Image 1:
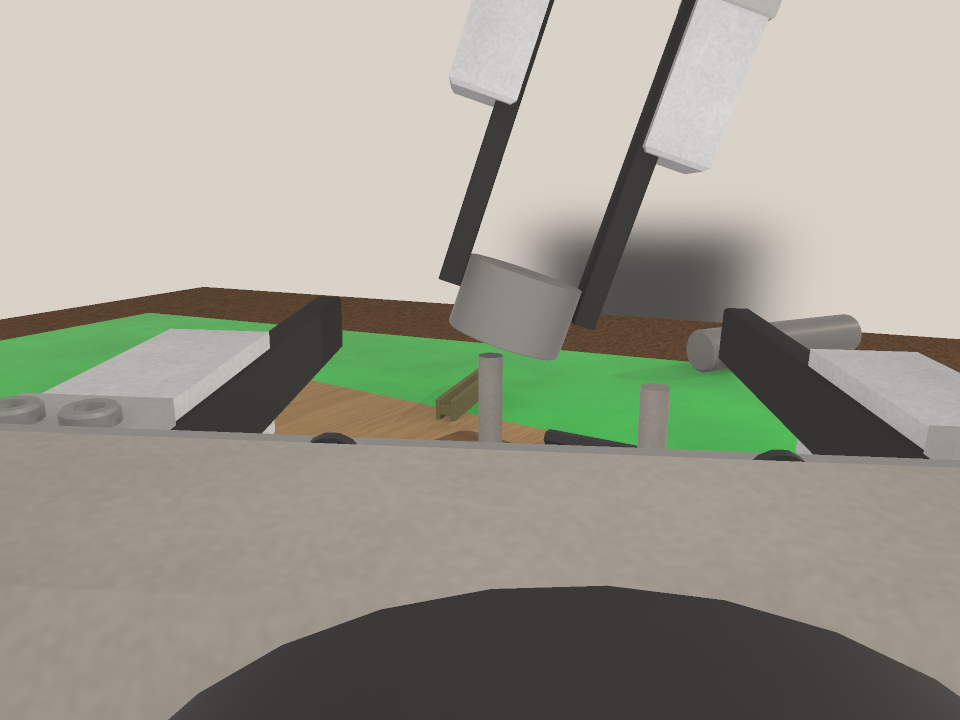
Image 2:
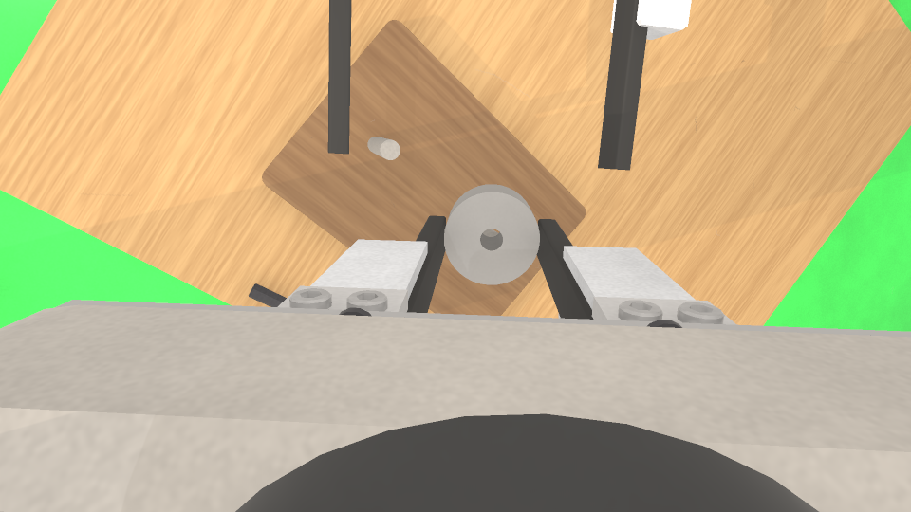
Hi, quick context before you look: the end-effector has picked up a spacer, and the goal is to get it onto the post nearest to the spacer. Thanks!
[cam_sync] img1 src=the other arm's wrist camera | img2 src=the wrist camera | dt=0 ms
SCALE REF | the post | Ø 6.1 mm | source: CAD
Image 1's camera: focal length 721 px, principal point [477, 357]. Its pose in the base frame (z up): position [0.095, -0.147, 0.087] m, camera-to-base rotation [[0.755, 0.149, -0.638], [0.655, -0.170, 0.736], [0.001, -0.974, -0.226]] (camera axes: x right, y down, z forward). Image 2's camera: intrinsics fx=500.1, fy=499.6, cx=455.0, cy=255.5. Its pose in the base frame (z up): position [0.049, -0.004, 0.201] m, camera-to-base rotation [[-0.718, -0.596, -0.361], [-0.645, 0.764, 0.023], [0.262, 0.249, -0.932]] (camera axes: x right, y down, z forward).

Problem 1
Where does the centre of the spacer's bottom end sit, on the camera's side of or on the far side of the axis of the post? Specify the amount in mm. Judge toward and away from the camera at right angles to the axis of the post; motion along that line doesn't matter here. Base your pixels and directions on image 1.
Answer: 5.6 mm to the camera's side
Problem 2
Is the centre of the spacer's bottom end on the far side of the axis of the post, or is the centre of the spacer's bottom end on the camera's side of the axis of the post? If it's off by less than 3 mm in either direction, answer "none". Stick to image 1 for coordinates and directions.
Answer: camera's side
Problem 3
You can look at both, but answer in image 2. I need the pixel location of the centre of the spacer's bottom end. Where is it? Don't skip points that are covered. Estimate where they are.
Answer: [490, 227]
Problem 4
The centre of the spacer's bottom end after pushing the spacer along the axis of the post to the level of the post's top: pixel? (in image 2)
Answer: [485, 224]
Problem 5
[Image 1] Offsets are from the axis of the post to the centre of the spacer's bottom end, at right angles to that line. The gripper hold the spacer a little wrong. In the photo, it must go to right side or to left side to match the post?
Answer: Left side
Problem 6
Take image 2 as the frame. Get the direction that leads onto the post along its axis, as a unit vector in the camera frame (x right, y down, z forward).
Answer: [-0.26, -0.25, 0.93]
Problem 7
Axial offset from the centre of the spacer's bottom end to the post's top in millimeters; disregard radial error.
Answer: 5.2 mm
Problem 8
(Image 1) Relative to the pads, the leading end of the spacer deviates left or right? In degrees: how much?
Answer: 0 deg
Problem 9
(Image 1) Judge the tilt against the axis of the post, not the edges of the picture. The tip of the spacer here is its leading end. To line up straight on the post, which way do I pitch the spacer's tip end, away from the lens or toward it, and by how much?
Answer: Away from the lens, 2°
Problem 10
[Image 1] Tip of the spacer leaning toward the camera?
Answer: Yes
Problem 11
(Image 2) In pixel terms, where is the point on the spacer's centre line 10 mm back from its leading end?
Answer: [491, 234]
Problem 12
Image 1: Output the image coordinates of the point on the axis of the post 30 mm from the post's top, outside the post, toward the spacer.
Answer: [491, 233]
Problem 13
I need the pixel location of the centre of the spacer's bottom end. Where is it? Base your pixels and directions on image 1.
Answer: [503, 339]
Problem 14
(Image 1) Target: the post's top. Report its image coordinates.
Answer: [490, 355]
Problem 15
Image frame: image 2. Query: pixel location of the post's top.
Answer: [493, 240]
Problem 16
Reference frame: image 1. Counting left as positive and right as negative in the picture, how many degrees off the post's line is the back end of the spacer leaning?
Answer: -18°
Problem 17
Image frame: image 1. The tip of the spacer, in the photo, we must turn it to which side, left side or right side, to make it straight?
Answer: right
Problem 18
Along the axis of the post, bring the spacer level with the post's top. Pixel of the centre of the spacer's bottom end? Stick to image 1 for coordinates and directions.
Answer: [502, 360]
